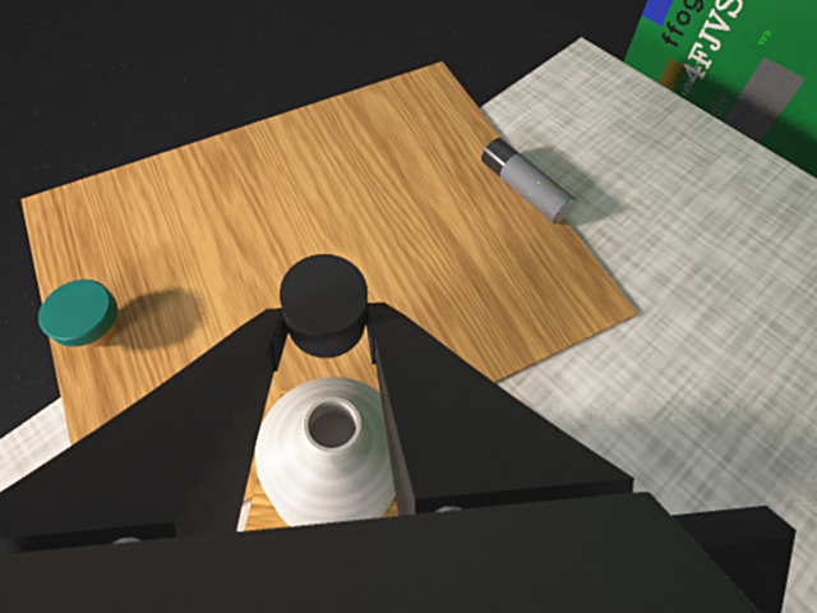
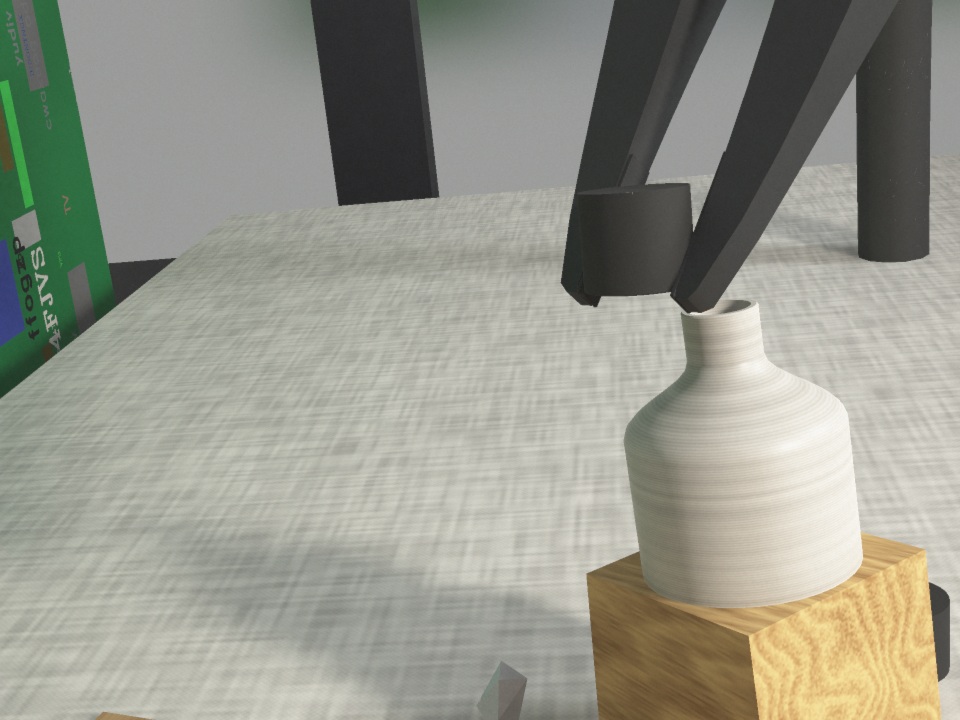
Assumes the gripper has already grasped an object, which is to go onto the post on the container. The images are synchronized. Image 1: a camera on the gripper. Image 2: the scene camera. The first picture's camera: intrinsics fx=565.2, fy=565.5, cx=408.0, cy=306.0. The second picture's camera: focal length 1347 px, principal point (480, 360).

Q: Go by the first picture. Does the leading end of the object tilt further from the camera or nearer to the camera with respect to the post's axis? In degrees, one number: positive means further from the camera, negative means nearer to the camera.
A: 5
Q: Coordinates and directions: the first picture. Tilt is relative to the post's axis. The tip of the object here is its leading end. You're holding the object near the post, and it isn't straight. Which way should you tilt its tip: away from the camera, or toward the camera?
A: toward
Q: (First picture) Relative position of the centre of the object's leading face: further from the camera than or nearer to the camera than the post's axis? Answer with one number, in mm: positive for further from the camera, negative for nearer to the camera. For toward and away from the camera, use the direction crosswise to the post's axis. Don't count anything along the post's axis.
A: 31
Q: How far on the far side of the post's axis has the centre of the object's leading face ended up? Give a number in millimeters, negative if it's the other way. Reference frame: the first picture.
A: 31
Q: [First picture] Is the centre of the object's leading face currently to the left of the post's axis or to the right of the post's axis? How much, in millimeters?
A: 0 mm
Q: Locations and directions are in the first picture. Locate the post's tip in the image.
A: (332, 423)
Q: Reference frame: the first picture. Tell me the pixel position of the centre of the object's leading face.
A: (326, 321)
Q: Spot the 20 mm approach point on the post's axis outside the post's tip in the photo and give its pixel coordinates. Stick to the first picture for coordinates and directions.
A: (331, 404)
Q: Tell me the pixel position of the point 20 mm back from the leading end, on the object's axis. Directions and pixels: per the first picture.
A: (324, 296)
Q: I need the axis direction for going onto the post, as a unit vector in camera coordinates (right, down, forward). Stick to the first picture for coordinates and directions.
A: [-0.11, 0.47, 0.88]
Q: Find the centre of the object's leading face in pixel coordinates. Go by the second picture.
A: (640, 288)
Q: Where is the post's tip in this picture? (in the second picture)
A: (719, 307)
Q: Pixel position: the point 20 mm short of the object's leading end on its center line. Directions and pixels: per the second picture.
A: (633, 200)
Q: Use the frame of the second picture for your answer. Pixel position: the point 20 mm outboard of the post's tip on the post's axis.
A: (709, 227)
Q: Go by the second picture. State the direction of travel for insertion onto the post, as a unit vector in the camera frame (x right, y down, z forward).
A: [0.16, 0.96, 0.22]
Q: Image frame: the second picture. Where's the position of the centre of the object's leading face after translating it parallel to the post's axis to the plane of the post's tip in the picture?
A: (647, 339)
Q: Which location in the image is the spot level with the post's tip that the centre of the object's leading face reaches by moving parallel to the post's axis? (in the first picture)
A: (327, 337)
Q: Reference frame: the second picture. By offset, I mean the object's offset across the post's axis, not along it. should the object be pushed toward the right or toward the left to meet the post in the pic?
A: toward the right
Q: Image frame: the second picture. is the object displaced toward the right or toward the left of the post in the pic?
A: toward the left
